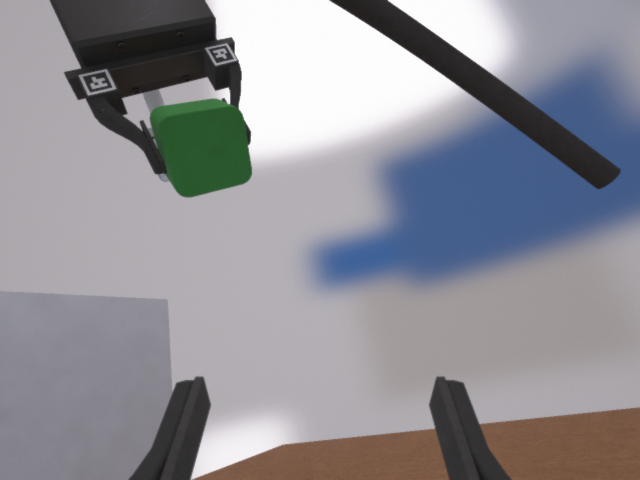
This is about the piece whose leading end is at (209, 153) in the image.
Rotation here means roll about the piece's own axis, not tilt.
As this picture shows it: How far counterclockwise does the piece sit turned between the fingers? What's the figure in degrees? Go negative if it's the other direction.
-6
